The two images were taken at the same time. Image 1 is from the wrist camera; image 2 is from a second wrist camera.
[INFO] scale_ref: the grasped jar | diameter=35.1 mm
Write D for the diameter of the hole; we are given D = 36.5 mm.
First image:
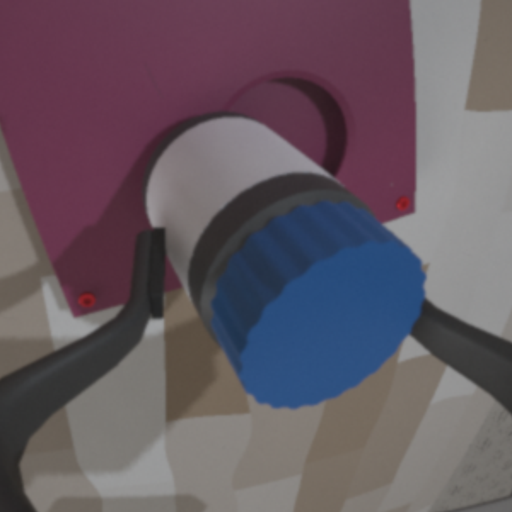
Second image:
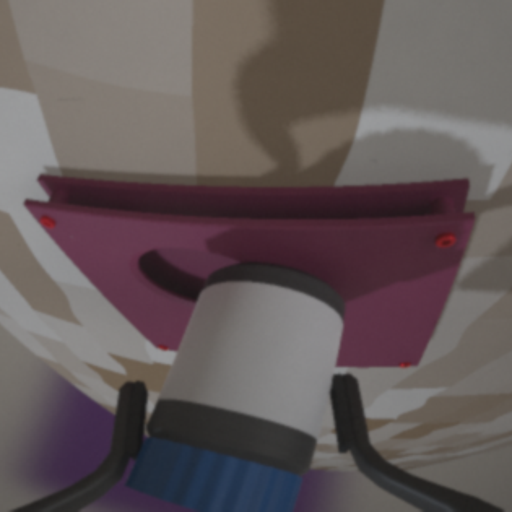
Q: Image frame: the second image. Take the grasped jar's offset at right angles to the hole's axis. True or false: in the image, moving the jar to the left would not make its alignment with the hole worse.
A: True
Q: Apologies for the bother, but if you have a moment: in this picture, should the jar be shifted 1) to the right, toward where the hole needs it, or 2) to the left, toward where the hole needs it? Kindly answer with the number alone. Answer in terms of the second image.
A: 2
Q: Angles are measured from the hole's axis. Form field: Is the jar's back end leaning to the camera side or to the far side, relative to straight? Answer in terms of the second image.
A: The back end leans 2.7° to the camera side.
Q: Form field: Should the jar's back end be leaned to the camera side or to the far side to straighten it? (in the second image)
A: The back end should be leaned 2.7° to the far side.
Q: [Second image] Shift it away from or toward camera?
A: Away
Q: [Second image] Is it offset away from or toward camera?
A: Toward
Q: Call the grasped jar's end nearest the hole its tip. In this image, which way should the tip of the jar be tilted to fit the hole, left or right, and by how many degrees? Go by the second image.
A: Left, 5.2 degrees
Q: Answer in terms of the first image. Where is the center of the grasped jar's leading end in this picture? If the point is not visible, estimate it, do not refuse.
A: [212, 179]
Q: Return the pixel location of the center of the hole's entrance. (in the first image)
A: [285, 150]
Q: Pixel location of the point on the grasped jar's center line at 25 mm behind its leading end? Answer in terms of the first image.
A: [256, 231]
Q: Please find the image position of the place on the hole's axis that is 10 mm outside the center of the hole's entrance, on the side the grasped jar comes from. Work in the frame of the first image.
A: [302, 164]
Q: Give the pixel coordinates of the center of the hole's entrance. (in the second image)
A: [202, 284]
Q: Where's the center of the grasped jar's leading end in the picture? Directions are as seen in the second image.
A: [276, 294]
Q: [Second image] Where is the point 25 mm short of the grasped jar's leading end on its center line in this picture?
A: [249, 385]
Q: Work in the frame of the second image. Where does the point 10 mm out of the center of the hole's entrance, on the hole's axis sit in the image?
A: [193, 318]
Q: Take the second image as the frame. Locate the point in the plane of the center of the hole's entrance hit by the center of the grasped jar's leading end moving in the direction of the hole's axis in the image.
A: [277, 288]
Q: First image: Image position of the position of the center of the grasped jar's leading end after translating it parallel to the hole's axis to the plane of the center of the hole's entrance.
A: [210, 176]
